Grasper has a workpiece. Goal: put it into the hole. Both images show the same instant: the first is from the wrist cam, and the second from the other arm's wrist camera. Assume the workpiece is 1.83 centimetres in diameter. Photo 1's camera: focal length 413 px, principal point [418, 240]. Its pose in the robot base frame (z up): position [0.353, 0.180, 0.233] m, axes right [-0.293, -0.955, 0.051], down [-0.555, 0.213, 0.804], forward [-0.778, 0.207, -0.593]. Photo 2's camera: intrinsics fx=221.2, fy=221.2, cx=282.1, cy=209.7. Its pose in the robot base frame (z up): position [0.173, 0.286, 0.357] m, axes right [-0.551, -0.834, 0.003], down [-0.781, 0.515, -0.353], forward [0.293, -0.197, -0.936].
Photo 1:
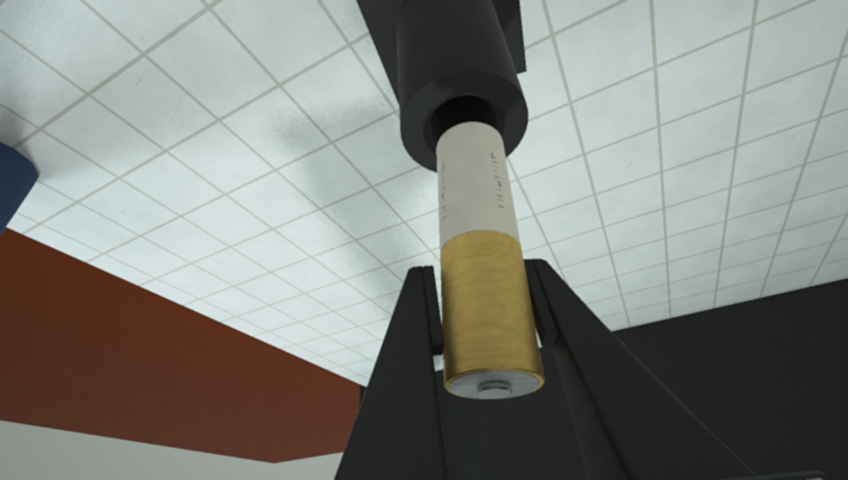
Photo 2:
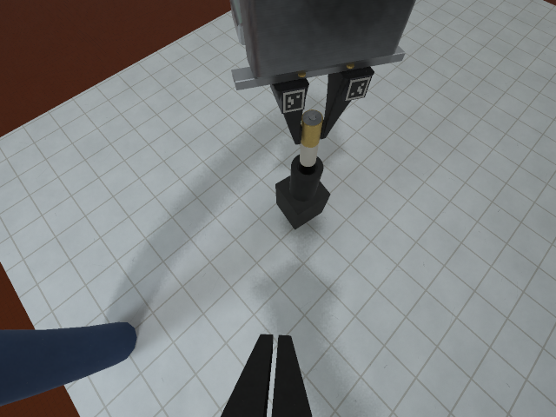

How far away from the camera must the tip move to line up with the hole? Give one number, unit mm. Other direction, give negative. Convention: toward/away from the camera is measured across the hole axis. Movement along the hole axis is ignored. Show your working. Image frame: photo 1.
Photo 1: tip at [469, 148], hole at [463, 129]
Photo 2: tip at [307, 160], hole at [307, 166]
Let g be the gap along the axis, d the offset away from photo 1's camera, and s the offset to the right in photo 1
s ≈ 0.6 mm
In photo 1 it looks 5.3 mm out along the axis: 0.64 g + 0.77 d = 5.3
In photo 2 it looks 7.3 mm out along the axis: 0.54 g - 0.63 d + 0.56 s = 7.3
Solving: g = 10.6 mm, d = -1.9 mm
=> 1.9
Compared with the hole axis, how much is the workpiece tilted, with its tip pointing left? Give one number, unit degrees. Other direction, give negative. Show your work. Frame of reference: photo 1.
Tip at [469, 148]
50 mm back along its center line: [486, 312]
If it were straight, that would be at [499, 311]
The difference has a component of 13.4 px left
At about 4.92 px/mm, that's 13.4 / 4.92 = 2.7 mm
Its rear end leans asin(2.7 / 50) = 3° that way, so its tip points right
=> -3
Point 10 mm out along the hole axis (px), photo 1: [468, 152]
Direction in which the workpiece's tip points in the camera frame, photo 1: [0.00, -0.81, 0.59]
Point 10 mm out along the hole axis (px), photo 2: [308, 161]
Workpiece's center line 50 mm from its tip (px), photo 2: [311, 129]
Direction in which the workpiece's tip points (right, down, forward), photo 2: [0.05, 0.34, 0.94]
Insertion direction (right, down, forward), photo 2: [0.00, 0.35, 0.94]
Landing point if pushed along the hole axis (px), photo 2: [306, 165]
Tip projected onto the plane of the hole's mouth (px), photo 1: [465, 123]
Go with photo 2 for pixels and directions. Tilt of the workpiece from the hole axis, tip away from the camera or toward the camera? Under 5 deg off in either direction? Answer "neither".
neither
